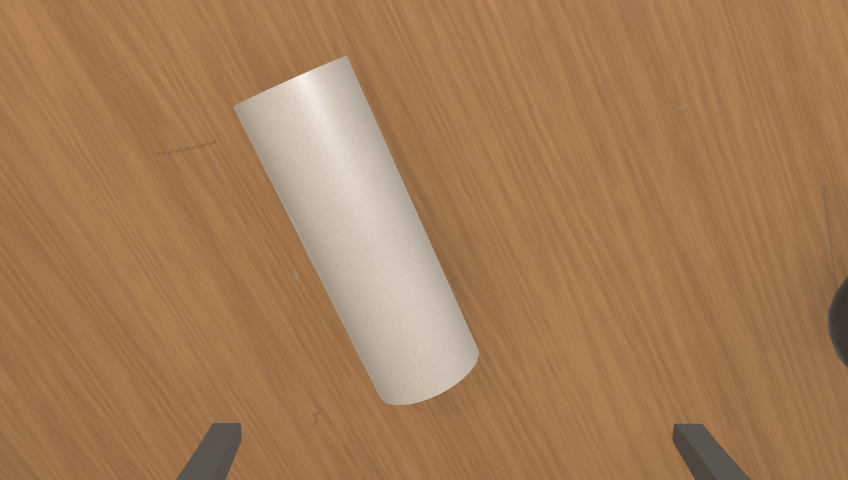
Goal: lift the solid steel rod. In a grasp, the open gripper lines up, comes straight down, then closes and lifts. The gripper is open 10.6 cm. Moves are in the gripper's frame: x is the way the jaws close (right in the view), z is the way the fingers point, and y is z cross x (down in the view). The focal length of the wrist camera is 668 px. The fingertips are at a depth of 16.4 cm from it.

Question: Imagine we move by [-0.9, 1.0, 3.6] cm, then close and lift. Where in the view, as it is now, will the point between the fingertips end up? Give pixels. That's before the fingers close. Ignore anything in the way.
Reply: [420, 393]

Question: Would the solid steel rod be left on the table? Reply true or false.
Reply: true

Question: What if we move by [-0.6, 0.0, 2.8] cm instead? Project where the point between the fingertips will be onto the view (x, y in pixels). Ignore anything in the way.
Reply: [432, 376]

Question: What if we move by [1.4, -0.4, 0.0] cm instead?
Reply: [517, 414]

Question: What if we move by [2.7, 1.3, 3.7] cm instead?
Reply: [537, 400]

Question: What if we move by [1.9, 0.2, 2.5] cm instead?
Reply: [519, 386]
